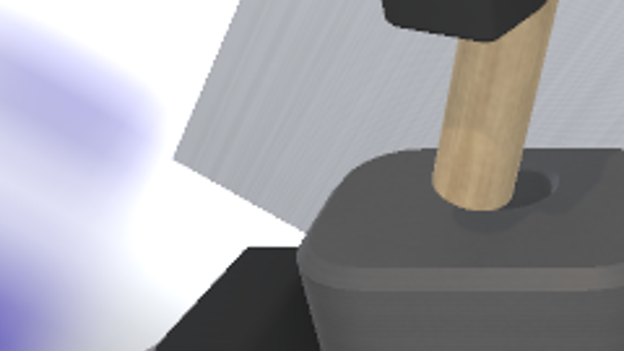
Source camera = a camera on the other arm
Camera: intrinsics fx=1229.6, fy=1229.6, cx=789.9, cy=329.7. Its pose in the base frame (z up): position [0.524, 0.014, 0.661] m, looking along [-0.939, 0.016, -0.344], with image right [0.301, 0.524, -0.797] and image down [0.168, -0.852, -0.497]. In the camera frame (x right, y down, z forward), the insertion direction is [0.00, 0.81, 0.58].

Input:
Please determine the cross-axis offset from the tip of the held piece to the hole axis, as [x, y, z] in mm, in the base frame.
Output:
[-8.0, 5.3, -0.6]
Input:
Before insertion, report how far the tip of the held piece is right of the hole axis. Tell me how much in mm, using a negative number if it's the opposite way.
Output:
-3.3
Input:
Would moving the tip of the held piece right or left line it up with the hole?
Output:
Right
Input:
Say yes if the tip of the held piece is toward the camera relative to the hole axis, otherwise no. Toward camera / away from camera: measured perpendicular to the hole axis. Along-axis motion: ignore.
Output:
Yes
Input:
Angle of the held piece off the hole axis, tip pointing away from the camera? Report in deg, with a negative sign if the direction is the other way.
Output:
11
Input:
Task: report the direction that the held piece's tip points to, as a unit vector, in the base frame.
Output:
[-0.57, -0.77, -0.31]
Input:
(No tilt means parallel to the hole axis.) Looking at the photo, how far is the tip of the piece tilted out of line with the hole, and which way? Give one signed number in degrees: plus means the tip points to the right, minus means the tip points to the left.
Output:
-17°
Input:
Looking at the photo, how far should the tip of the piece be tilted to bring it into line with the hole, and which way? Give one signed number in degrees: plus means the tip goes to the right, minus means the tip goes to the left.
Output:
17°
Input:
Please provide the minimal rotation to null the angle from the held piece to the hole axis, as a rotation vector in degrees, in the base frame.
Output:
[15, -13, 4]
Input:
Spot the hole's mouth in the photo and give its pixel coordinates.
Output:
[507, 184]
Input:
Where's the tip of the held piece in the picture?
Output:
[472, 185]
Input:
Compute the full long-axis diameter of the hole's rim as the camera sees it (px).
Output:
90 px
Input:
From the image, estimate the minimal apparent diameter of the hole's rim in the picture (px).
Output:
41 px
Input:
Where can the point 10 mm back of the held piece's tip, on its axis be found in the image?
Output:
[491, 99]
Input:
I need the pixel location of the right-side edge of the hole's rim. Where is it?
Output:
[551, 178]
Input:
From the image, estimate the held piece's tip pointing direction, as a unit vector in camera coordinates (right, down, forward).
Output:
[-0.33, 0.71, 0.62]
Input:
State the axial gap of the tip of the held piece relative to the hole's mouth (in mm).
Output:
5.1 mm
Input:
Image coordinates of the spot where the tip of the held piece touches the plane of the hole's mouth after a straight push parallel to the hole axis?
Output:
[480, 231]
